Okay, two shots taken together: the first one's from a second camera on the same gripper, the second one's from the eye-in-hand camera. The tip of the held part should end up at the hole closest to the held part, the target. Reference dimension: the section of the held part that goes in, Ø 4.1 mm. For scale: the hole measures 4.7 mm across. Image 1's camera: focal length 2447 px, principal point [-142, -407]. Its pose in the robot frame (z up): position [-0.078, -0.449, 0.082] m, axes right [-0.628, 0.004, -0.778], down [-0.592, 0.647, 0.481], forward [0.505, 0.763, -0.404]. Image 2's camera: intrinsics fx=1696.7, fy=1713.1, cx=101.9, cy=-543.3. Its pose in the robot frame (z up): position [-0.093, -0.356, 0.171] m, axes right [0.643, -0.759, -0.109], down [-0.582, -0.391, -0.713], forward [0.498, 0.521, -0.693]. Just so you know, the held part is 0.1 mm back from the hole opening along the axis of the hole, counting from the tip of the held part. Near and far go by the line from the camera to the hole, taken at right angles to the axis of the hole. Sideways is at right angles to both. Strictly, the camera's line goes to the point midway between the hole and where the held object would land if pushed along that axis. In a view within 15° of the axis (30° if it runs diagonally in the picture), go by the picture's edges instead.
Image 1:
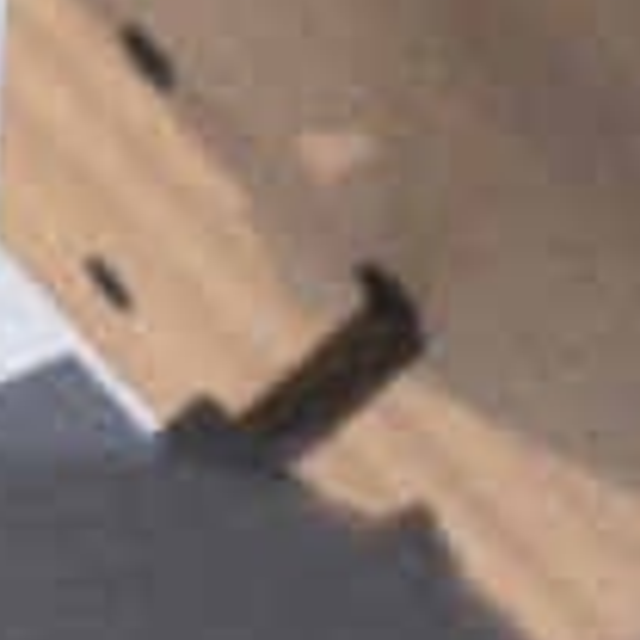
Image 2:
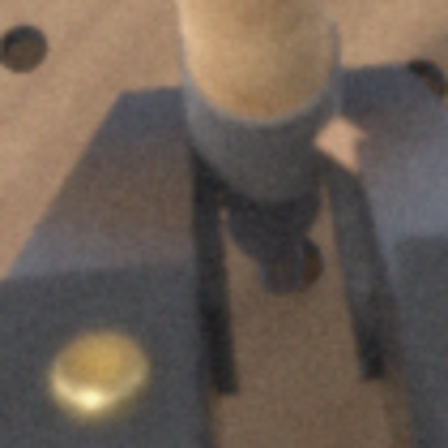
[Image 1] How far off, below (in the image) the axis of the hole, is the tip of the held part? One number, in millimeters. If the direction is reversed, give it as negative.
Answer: 1
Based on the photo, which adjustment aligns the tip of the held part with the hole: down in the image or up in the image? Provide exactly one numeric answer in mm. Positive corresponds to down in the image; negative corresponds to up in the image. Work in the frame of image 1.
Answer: -1
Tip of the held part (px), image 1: [402, 322]
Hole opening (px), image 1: [386, 297]
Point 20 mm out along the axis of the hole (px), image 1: [121, 526]
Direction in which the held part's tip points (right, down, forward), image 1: [0.78, -0.48, 0.40]
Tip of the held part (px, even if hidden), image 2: [279, 271]
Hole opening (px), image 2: [294, 262]
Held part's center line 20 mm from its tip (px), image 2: [270, 168]
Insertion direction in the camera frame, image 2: [0.11, 0.71, 0.69]
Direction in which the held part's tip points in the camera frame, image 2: [0.11, 0.71, 0.69]
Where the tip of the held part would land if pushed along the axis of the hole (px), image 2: [279, 272]
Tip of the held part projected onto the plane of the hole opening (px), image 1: [404, 320]
